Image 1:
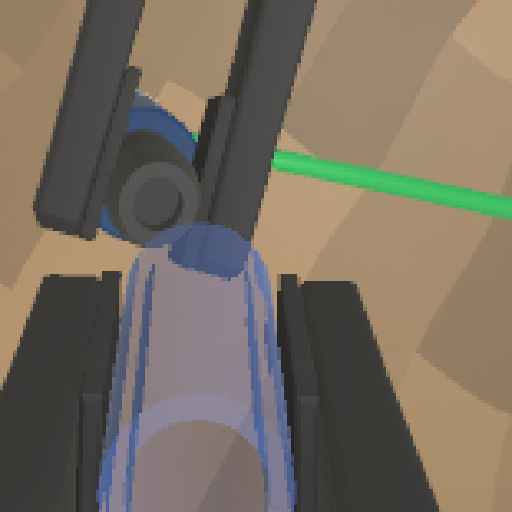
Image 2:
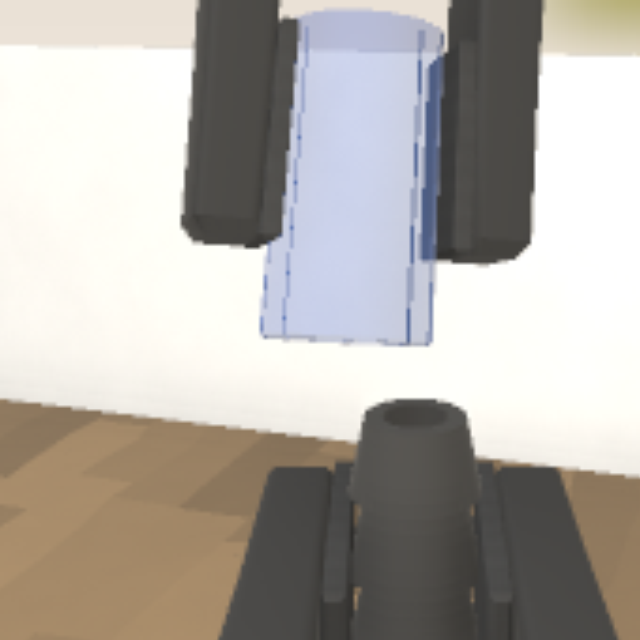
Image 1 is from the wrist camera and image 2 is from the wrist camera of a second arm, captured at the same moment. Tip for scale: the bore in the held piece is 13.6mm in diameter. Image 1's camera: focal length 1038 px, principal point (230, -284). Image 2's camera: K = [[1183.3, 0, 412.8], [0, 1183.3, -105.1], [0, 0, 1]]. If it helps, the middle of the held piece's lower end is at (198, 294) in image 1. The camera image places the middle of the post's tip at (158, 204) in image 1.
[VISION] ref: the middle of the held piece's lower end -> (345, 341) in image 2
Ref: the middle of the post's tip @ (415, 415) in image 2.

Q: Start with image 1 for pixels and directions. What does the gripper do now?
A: Tilt the held piece's tail end 7° right and 16° toward the top of the picture, pivoting on its leading end. Shift the held piece 5 mm left and 10 mm toward the top of the picture. Then guide it straight on.
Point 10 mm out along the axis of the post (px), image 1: (165, 217)
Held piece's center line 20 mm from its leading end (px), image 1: (197, 397)
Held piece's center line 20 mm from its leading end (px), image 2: (357, 151)
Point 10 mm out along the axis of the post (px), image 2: (415, 311)
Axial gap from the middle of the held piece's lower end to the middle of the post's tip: 5 mm
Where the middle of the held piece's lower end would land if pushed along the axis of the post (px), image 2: (345, 388)
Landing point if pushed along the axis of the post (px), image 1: (193, 285)
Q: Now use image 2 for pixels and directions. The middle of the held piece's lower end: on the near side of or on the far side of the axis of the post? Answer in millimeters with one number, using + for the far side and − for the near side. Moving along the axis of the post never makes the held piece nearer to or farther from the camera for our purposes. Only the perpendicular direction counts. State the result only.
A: 8
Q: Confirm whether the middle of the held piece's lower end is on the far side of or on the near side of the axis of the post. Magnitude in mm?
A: 8 mm to the far side
